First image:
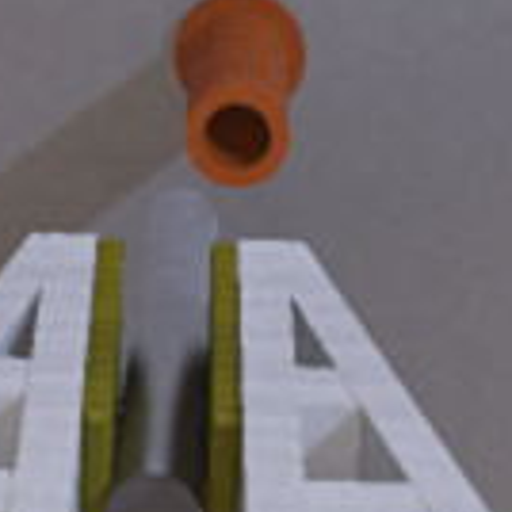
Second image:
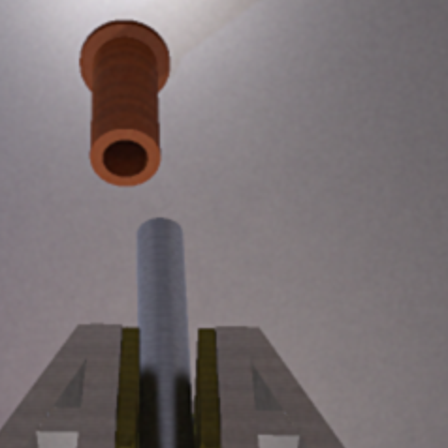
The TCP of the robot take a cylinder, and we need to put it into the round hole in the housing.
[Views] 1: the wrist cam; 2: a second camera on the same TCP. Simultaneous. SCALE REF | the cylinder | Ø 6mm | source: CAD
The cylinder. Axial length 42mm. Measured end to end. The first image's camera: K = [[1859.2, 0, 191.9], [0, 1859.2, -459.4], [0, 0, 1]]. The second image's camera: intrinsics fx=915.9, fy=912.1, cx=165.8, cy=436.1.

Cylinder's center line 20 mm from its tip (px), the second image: (163, 356)
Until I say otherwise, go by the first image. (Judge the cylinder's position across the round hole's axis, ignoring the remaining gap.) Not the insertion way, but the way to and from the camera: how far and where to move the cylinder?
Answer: 1.2 mm closer to the camera
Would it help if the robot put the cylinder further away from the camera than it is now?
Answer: No
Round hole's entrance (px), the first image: (237, 136)
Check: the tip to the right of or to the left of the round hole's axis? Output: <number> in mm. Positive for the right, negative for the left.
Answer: -4.3
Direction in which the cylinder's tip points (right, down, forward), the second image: [-0.03, -0.82, 0.57]
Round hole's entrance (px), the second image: (125, 158)
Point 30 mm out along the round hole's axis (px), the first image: (231, 287)
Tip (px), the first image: (182, 222)
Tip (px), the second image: (159, 235)
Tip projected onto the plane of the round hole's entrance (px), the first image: (189, 145)
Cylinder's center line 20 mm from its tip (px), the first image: (170, 339)
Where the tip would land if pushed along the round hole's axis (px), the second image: (157, 152)
